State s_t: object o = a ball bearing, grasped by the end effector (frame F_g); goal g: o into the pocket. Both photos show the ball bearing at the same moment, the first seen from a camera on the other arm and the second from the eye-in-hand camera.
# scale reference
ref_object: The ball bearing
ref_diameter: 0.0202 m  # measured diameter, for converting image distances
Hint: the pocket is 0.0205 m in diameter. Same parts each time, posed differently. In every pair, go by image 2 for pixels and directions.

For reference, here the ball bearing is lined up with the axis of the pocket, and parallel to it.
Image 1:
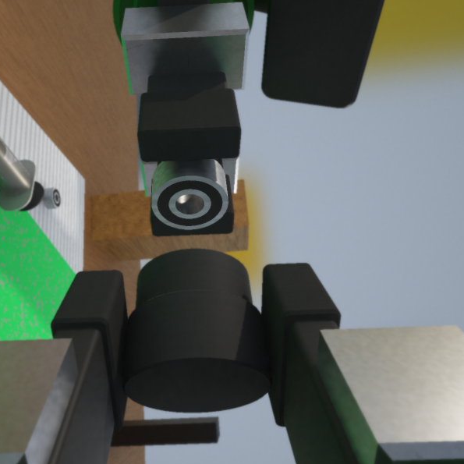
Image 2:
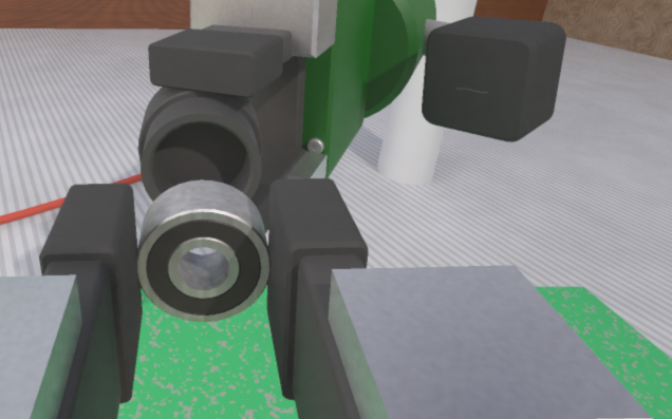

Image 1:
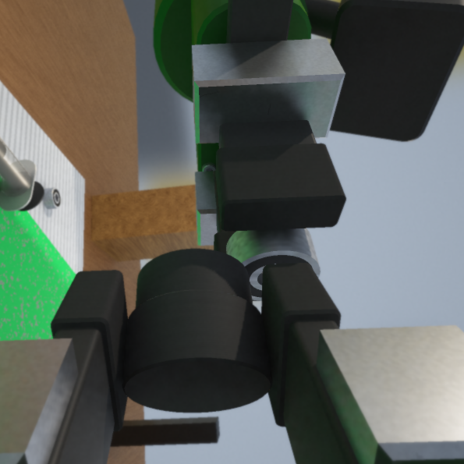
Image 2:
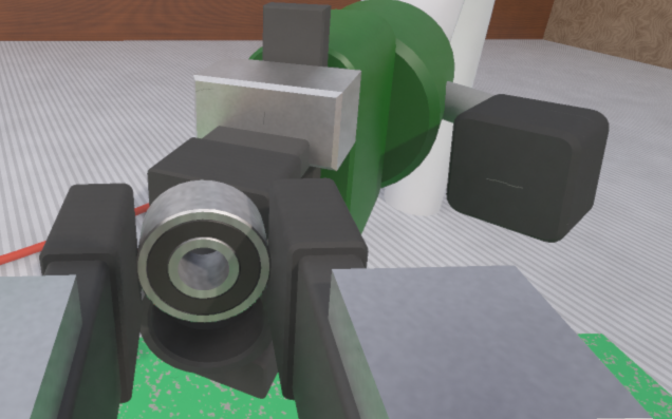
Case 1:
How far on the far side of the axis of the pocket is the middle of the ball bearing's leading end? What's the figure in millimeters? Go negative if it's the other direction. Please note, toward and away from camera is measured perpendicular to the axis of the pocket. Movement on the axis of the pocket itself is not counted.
-18.4
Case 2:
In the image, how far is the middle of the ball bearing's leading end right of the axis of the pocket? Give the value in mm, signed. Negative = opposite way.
-0.5
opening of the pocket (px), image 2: x=208, y=321

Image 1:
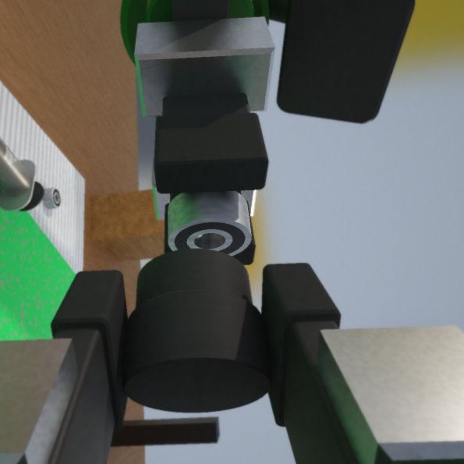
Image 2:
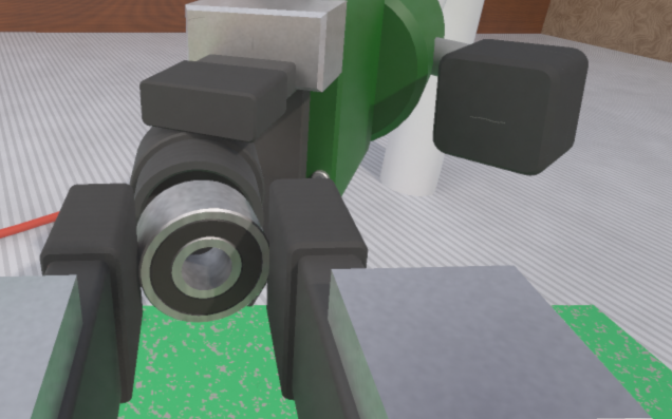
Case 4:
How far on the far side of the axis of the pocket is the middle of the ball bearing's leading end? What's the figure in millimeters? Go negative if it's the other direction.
-4.4
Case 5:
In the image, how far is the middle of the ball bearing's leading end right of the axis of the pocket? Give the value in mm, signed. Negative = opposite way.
-0.1
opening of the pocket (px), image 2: x=197, y=221

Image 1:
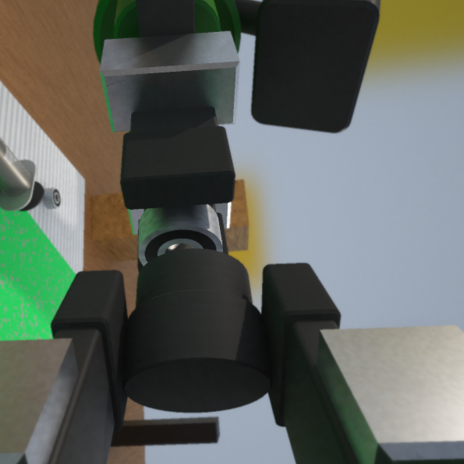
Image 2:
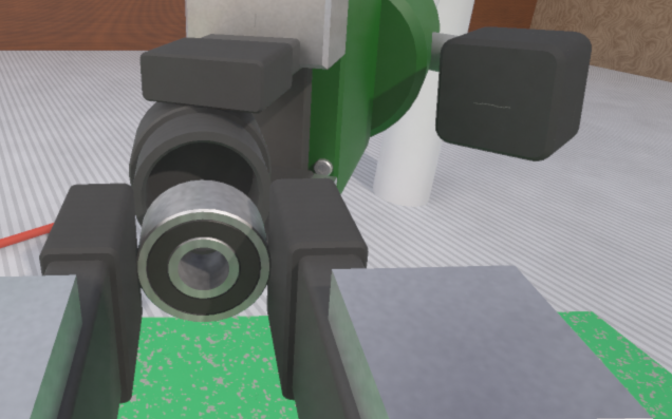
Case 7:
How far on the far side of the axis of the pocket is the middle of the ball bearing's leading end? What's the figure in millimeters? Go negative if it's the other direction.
2.6
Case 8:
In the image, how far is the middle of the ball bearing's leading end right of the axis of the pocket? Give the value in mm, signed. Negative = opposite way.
-0.4
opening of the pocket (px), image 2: x=202, y=197
